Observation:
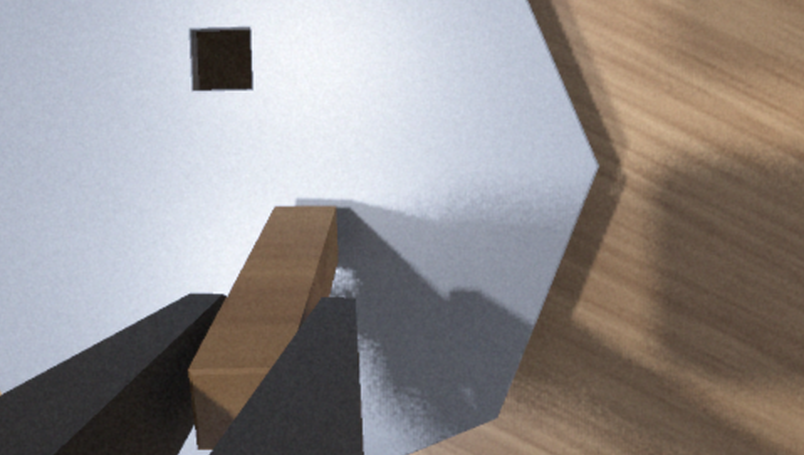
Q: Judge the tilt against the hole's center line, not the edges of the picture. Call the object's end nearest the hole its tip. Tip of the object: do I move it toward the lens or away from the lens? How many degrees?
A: Toward the lens, 8°
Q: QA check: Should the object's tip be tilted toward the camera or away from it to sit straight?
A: The tip should be tilted 8° toward the camera.
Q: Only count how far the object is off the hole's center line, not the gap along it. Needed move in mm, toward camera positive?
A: -16.1 mm
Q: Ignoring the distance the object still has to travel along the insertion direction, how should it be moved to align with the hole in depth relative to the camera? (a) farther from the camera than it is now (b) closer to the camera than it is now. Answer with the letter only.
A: a
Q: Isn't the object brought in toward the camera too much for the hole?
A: Yes
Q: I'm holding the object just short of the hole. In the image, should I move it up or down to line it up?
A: up
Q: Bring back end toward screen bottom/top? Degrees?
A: Toward screen top, 15°
